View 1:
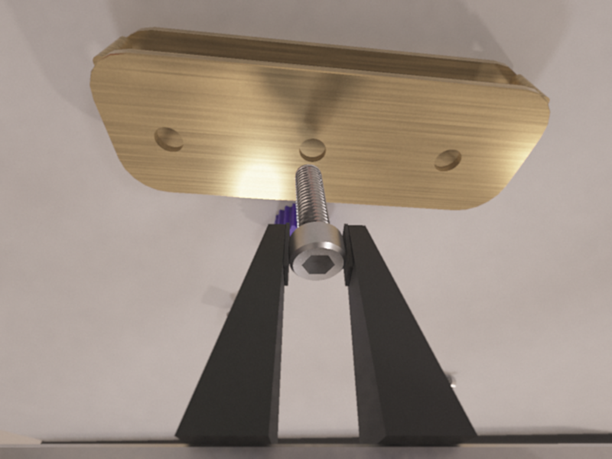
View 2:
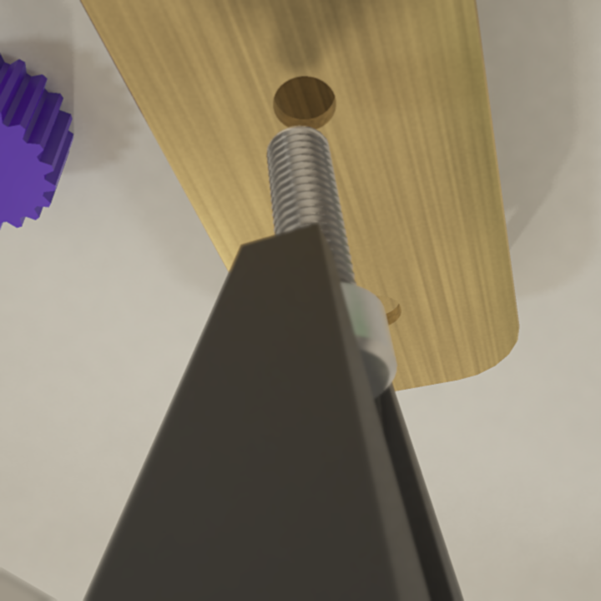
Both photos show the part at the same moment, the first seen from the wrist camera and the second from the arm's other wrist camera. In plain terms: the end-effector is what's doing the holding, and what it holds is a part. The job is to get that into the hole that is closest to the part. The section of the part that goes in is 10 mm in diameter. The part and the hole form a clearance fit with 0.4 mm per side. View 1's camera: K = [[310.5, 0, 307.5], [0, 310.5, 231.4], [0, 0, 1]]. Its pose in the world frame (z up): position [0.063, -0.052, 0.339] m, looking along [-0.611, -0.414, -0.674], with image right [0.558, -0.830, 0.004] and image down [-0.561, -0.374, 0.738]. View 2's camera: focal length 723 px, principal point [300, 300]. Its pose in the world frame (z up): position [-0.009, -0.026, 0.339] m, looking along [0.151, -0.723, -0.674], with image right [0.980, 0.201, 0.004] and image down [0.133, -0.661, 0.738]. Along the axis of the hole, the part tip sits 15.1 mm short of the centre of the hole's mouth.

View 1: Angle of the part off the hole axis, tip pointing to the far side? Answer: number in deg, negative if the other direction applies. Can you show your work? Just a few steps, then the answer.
Tip at [308, 175]
30 mm back along its center line: [314, 231]
If it were straight, that would be at [308, 236]
The difference has a component of 4.8 px to the near side
At about 2.24 px/mm, that's 4.8 / 2.24 = 2.1 mm
Its back end leans asin(2.1 / 30) = 4° that way, so its tip points to the far side
So: +4

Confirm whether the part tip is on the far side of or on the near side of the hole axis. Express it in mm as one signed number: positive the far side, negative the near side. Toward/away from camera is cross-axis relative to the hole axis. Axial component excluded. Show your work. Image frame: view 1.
View 1: tip at [308, 175], hole at [312, 150]
View 2: tip at [297, 150], hole at [304, 104]
Let g be the gap along the axis, d the offset away from view 1's camera, and s the offset to the right in view 1
s ≈ -1.8 mm
In view 1 it looks 8.6 mm out along the axis: 0.54 g + 0.84 d + 0.01 s = 8.6
In view 2 it looks -1.2 mm across the axis (right is positive): -0.92 d + 0.38 s = -1.2
Solving: g = 15.1 mm, d = 0.6 mm
So: +0.6

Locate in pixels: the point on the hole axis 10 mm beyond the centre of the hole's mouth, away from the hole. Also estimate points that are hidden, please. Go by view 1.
[312, 165]

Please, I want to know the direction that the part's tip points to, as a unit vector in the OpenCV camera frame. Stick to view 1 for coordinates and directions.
[-0.06, -0.69, 0.72]

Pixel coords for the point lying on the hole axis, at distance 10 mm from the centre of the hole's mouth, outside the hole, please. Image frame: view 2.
[305, 139]

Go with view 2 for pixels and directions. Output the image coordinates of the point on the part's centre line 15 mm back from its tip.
[307, 216]

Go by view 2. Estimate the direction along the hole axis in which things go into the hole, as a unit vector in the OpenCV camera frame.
[0.00, -0.74, 0.67]

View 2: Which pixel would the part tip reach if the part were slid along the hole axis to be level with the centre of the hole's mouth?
[297, 96]

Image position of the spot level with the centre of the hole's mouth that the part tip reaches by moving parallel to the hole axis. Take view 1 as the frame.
[308, 151]

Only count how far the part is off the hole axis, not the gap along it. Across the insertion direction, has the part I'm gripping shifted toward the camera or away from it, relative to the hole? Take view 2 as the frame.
It has shifted toward the camera.

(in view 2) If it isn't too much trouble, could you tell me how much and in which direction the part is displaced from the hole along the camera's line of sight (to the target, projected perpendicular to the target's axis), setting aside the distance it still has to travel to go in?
1.5 mm toward the camera

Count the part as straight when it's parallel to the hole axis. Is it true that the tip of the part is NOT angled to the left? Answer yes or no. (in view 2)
no
